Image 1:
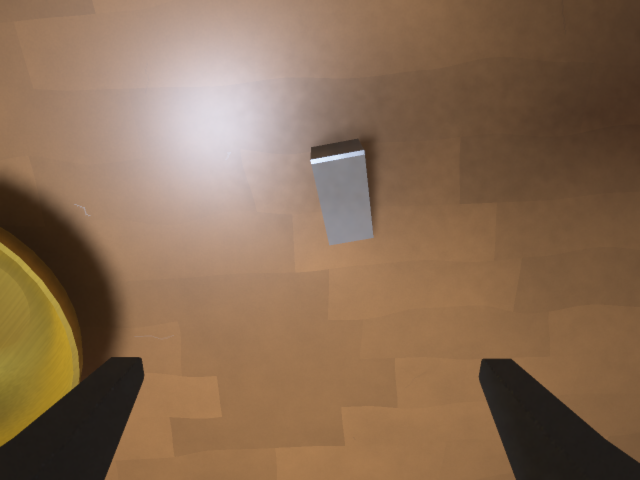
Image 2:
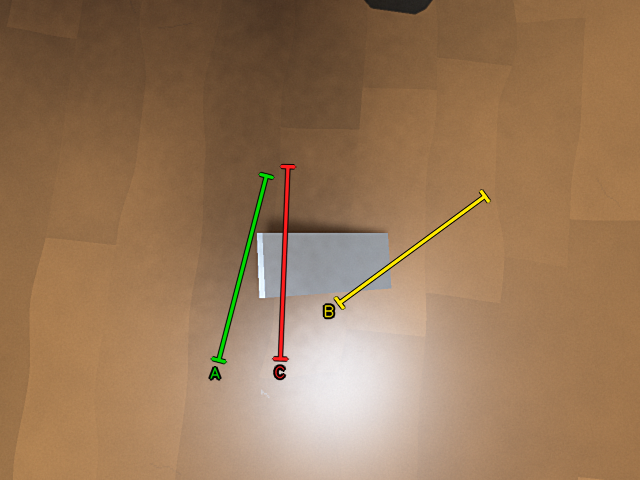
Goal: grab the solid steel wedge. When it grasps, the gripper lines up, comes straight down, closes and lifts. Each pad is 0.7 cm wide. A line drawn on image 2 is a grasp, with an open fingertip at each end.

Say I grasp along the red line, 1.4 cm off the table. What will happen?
It's held firmly, and lifts cleanly.
